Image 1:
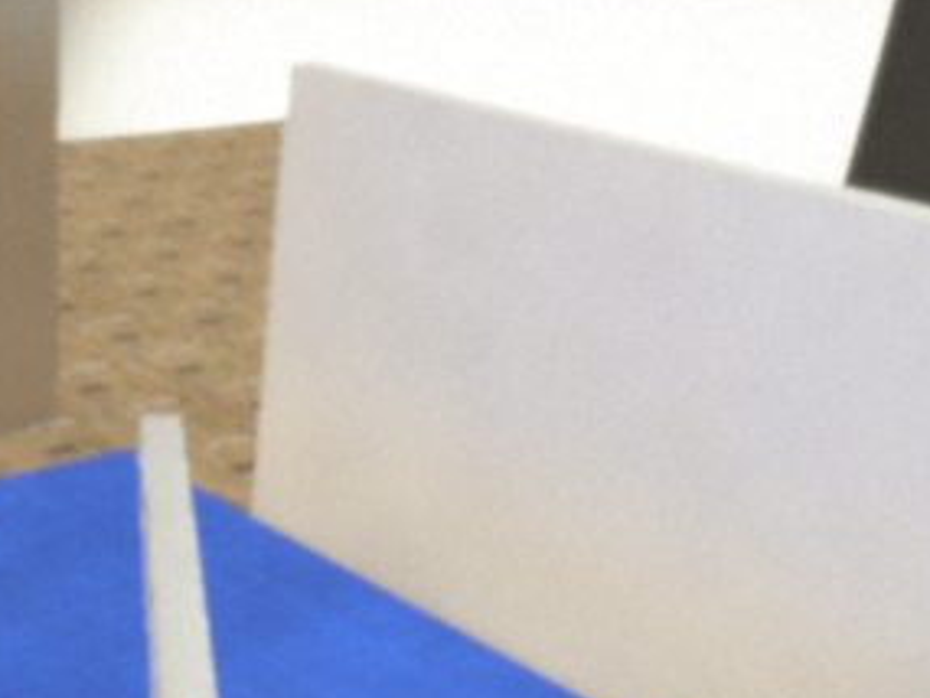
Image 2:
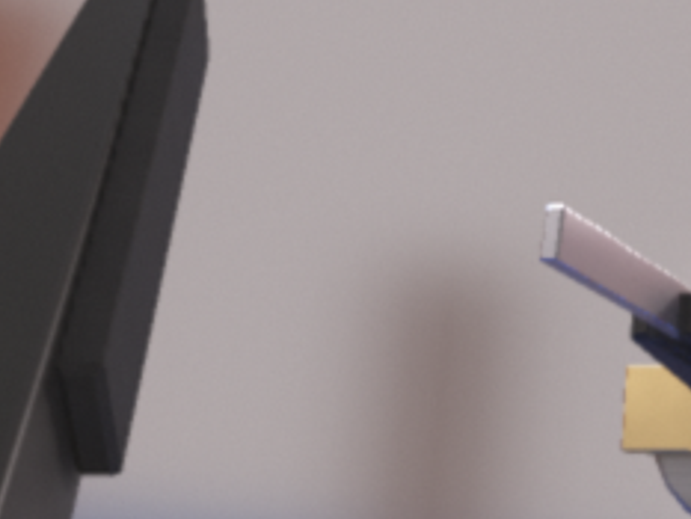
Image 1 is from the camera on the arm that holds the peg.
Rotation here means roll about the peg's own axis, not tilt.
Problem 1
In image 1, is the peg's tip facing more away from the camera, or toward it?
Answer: Away
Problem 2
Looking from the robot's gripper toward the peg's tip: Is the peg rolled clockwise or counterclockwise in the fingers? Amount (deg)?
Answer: Counterclockwise, 3°
